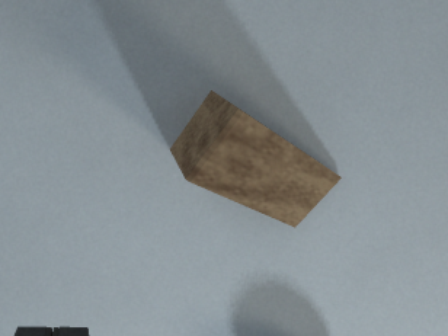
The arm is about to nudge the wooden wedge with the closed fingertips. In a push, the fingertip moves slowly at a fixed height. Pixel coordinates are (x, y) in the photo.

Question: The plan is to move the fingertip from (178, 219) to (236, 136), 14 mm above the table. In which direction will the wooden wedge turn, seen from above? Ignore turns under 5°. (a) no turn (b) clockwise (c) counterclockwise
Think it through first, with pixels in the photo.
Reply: In the photo, it goes mostly up.
The center of mass is at (246, 160).
The push's line passes left of the center of mass.
Pushing up, left of the center of mass, turns it clockwise.
Answer: b
